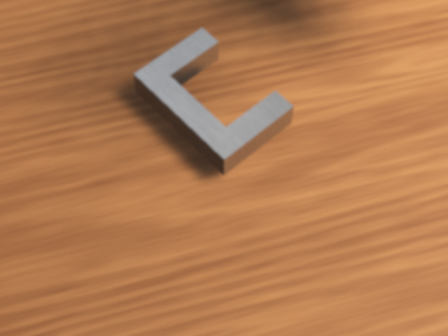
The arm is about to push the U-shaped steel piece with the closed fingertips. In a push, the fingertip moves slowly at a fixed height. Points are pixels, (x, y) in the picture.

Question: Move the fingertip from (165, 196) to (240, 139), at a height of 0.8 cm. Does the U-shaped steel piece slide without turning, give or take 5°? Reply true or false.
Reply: false
